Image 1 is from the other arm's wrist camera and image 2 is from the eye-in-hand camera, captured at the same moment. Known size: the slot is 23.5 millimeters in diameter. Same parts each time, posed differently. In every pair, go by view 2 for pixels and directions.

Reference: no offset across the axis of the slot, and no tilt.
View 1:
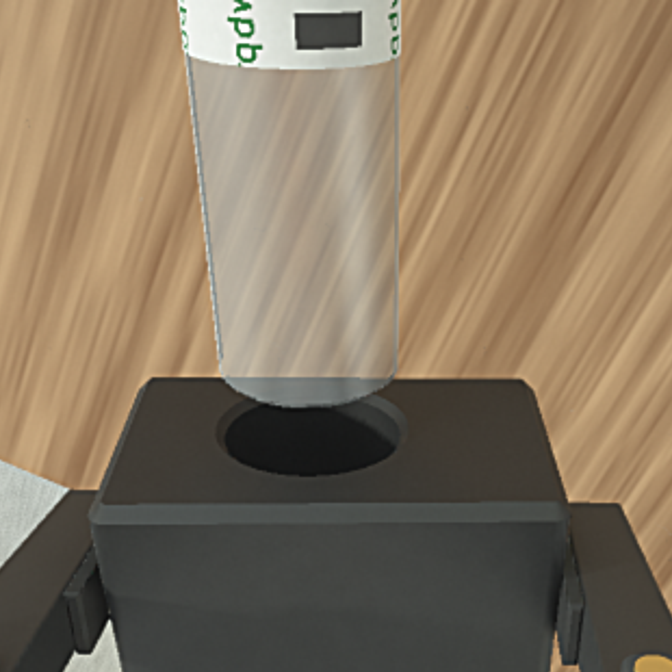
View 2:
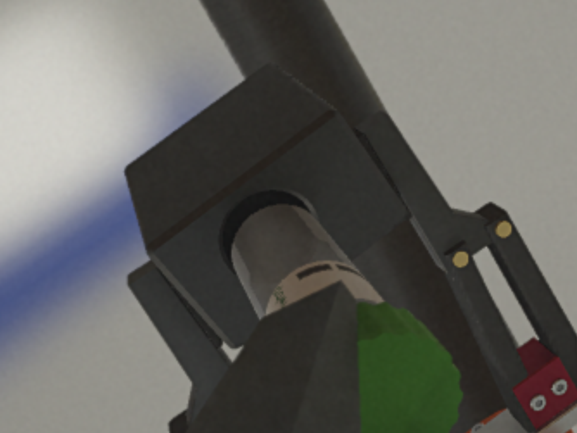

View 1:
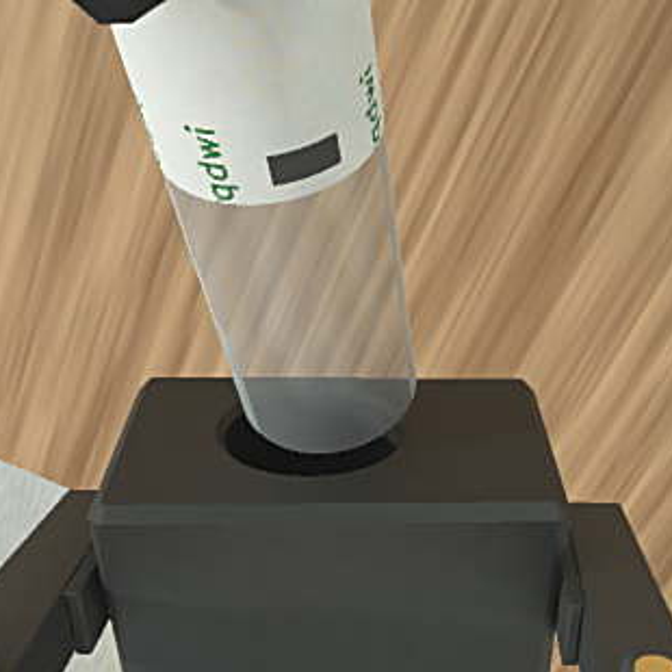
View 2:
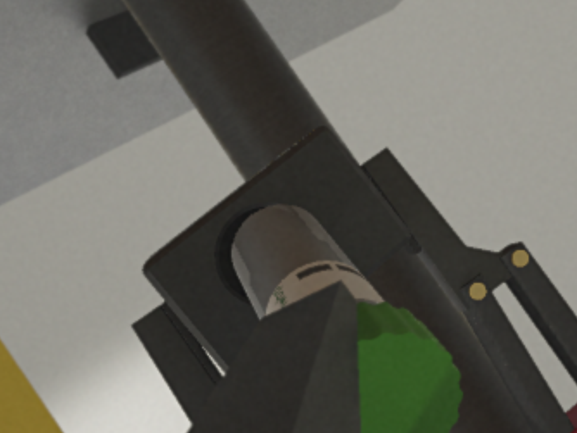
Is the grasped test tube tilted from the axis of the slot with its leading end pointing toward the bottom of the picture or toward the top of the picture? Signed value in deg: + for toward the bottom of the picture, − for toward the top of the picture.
-20

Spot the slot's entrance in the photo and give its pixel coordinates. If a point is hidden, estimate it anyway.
(267, 254)

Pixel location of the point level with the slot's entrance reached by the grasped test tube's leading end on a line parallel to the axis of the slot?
(275, 247)

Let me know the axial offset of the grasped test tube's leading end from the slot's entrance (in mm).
5.3 mm

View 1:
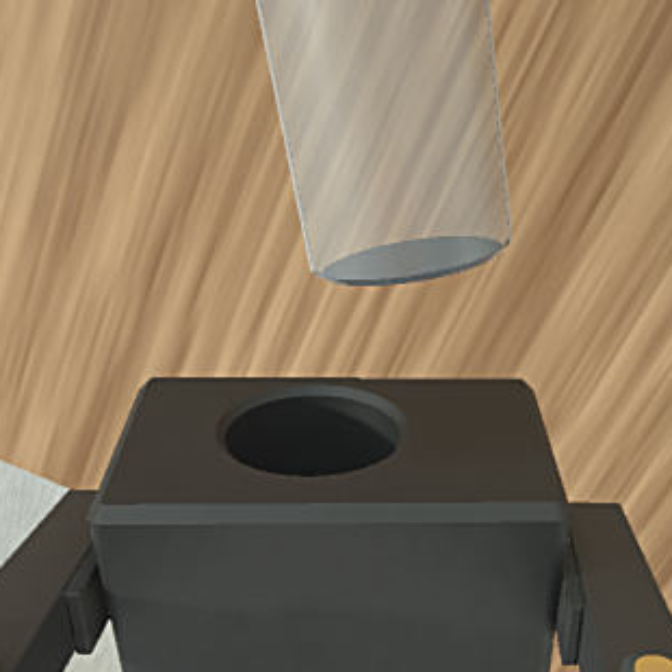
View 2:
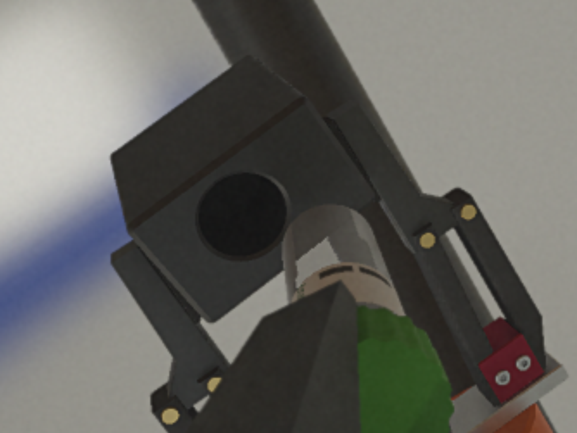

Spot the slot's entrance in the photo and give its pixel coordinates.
(244, 216)

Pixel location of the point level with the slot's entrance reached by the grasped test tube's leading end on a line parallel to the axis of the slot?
(301, 212)

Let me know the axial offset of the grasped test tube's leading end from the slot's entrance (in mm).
25.7 mm

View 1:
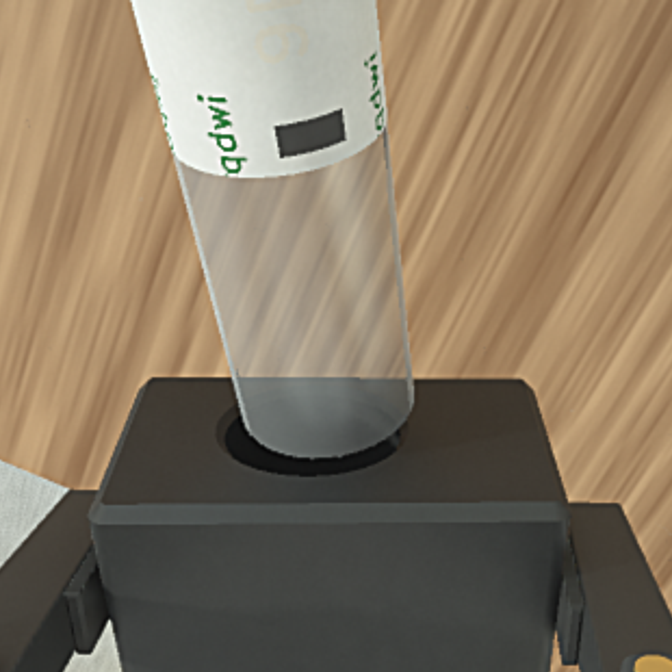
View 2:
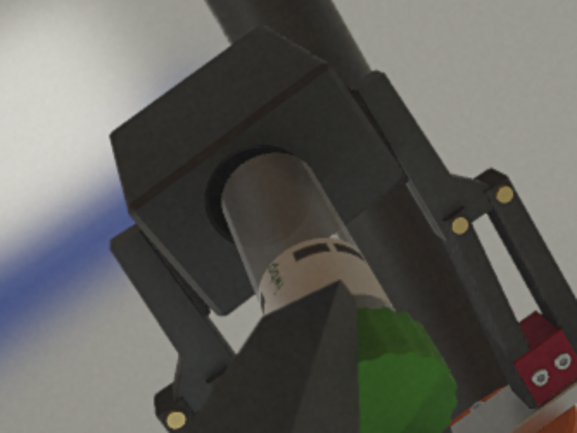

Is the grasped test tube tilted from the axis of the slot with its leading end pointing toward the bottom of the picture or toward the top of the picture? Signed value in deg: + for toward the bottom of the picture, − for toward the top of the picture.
-13

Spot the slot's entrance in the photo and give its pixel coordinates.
(259, 196)

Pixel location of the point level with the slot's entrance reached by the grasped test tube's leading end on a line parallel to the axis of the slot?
(266, 190)

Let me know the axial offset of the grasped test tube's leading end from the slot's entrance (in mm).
2.8 mm
